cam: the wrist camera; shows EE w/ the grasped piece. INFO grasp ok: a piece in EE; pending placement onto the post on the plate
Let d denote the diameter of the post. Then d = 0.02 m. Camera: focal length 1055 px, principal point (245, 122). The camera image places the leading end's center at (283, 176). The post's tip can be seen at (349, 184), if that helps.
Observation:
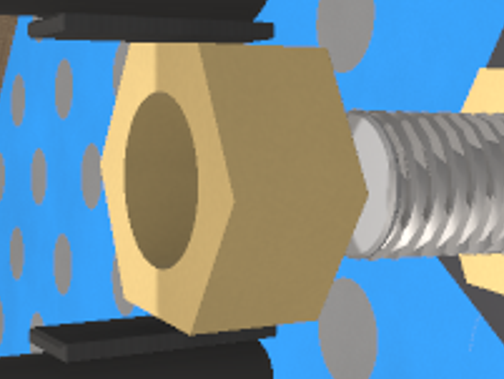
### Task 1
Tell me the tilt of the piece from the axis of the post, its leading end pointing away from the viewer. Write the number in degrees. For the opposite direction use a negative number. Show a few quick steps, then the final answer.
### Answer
Leading end at (283, 176)
10 mm back along its center line: (211, 178)
If it were straight, that would be at (210, 176)
The difference has a component of 1.4 px toward the viewer
At about 3.54 px/mm, that's 1.4 / 3.54 = 0.4 mm
Its back end leans asin(0.4 / 10) = 2° that way, so its leading end points away from the viewer
So: 2

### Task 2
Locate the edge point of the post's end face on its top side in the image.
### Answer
(349, 114)

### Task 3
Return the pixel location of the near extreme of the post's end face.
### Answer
(390, 184)

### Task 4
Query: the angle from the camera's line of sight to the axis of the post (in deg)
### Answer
57°

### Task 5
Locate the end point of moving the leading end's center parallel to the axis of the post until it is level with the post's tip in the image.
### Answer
(351, 175)
